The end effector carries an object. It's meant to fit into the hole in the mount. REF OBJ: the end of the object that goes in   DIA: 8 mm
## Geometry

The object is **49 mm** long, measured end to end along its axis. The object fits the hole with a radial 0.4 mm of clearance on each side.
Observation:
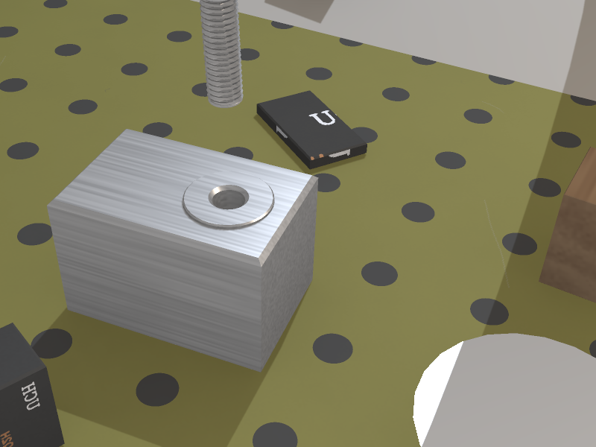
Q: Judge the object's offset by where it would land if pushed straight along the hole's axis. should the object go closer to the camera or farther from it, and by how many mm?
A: farther from the camera, 13 mm
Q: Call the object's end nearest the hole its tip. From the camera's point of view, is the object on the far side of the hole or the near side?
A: The near side
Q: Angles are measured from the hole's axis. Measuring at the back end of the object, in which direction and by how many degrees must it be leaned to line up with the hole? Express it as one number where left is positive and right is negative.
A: -2°
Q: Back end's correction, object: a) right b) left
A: a
